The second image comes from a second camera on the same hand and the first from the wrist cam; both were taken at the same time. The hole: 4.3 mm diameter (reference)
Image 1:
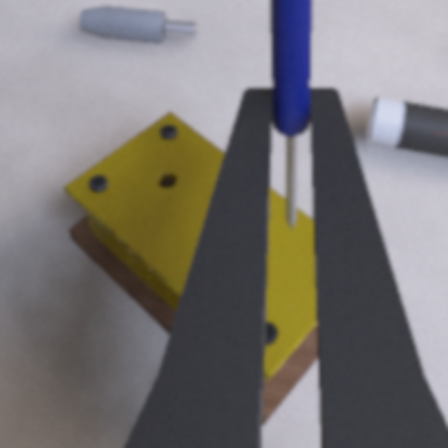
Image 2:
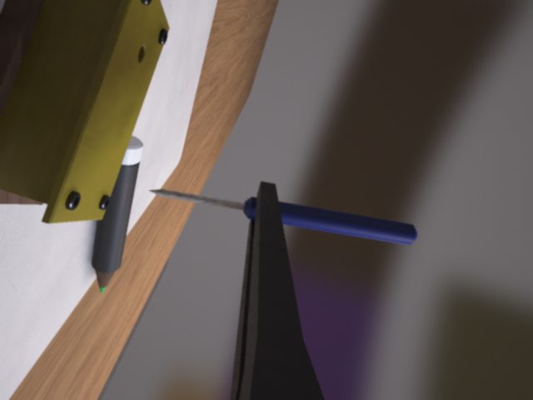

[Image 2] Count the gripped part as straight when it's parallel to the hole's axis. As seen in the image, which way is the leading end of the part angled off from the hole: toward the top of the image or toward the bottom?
bottom

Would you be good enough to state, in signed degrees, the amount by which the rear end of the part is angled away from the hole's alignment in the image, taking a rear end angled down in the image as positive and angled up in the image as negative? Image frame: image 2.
-8°

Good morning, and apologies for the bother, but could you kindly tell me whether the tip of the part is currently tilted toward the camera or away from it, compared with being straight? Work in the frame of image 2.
Toward

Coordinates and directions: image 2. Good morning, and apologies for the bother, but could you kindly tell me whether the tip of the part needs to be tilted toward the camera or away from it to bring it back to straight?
Away

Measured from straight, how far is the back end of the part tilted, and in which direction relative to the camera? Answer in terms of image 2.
4°, away from the camera

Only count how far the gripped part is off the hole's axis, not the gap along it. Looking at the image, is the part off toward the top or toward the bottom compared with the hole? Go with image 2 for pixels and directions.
It's off toward the bottom of the image.

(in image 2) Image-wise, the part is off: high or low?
Low
